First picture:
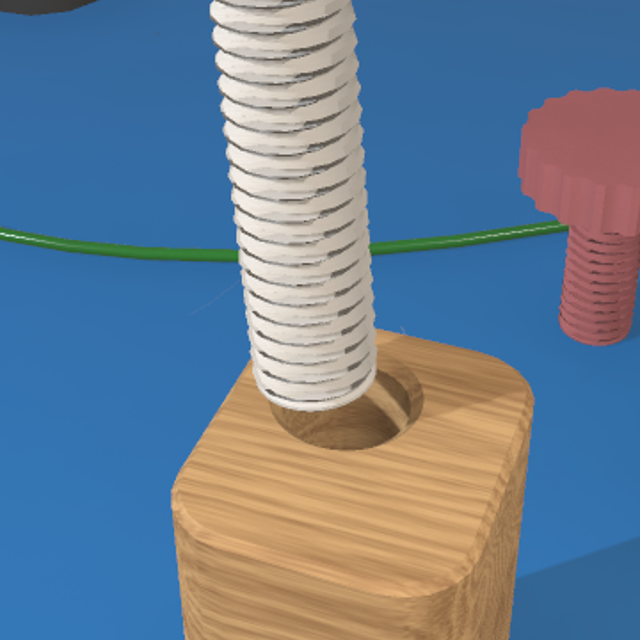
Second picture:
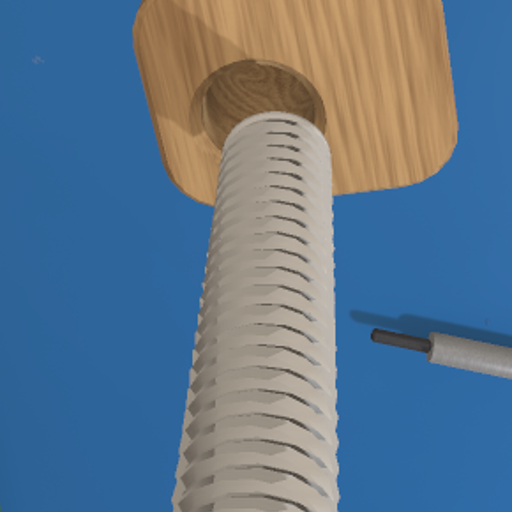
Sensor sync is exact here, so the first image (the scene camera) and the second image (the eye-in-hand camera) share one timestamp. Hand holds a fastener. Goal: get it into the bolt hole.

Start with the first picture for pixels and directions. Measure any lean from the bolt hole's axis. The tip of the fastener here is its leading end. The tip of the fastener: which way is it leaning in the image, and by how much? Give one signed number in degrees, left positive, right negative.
-3.6°
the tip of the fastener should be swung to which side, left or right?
left
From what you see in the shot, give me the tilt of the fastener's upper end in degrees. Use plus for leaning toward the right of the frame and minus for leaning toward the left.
-3.6°
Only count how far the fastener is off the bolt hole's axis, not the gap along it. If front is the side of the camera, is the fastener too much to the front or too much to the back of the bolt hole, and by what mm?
Too much to the front, 1 mm.
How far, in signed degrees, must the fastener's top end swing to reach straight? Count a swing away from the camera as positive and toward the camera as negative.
-2.0°
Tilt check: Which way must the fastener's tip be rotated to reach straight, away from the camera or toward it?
The tip must be rotated 2.0° away from the camera.
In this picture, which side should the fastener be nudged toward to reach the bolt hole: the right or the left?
It should be nudged toward the right.
